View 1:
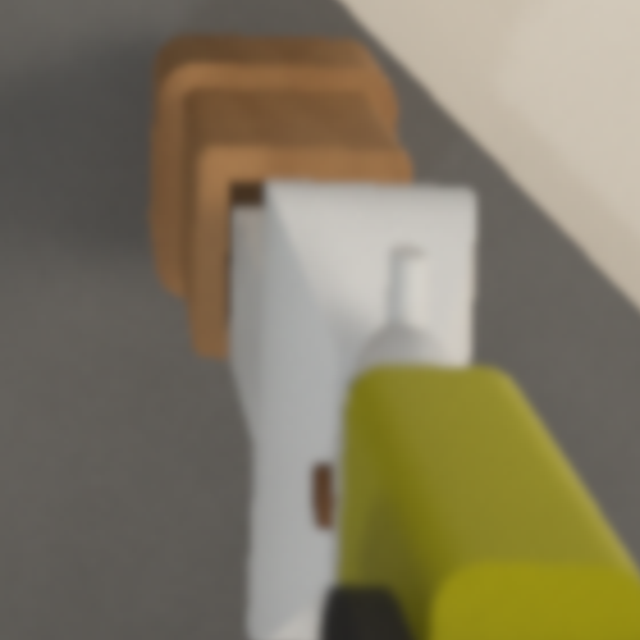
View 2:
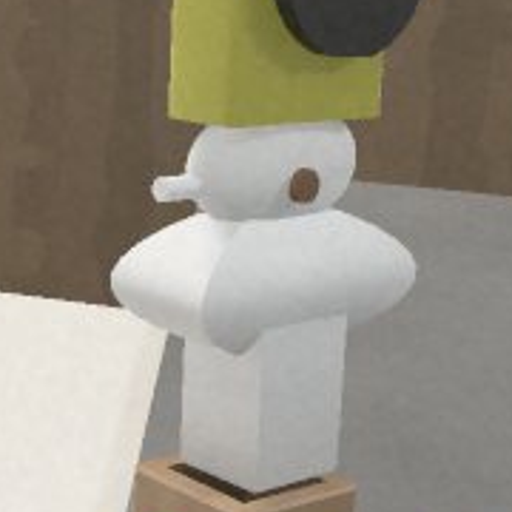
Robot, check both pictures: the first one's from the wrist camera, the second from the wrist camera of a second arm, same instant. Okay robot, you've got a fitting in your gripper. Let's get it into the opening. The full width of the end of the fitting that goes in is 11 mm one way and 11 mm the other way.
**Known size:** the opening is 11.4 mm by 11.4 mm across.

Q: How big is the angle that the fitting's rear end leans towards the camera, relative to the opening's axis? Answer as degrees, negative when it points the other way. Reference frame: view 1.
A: 1

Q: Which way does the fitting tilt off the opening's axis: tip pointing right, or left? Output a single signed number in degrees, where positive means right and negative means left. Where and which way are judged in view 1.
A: -2

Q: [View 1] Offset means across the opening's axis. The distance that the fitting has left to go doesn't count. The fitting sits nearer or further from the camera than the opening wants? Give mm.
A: Further, 1.5 mm.
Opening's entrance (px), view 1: (302, 256)
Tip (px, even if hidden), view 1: (302, 279)
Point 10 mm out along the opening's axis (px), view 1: (325, 319)
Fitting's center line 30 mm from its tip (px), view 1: (402, 509)
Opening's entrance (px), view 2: (246, 473)
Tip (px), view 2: (258, 467)
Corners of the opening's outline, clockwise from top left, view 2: (165, 466), (248, 447), (327, 481), (244, 503)
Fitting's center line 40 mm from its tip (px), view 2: (279, 62)
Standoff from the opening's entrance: 0.4 mm
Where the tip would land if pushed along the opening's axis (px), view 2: (257, 471)
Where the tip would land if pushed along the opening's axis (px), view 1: (301, 277)

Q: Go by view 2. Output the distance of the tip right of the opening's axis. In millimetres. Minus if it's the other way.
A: 1.1
